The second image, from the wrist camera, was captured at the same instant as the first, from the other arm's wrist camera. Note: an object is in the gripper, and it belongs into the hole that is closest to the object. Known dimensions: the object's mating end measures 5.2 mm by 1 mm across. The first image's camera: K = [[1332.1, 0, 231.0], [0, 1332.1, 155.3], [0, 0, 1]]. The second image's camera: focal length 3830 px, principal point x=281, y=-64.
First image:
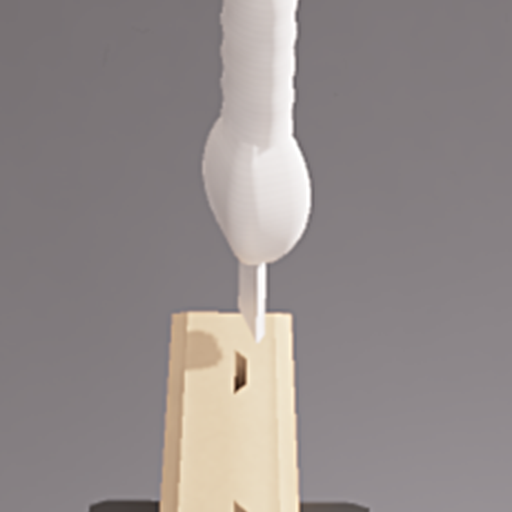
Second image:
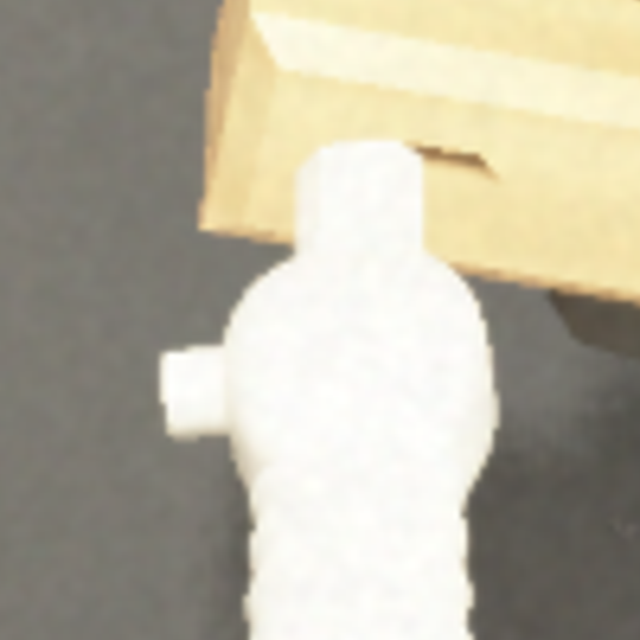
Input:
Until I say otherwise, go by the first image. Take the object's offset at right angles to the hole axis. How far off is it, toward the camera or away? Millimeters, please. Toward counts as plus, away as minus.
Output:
-3.8 mm
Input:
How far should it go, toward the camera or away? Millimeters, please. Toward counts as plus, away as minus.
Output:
+3.8 mm
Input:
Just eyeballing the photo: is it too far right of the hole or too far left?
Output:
It's too far right.
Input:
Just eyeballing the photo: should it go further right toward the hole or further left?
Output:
It should go further left.
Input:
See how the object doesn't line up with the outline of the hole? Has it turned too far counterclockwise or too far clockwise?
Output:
counterclockwise
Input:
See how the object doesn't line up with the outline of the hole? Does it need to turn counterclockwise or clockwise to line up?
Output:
clockwise
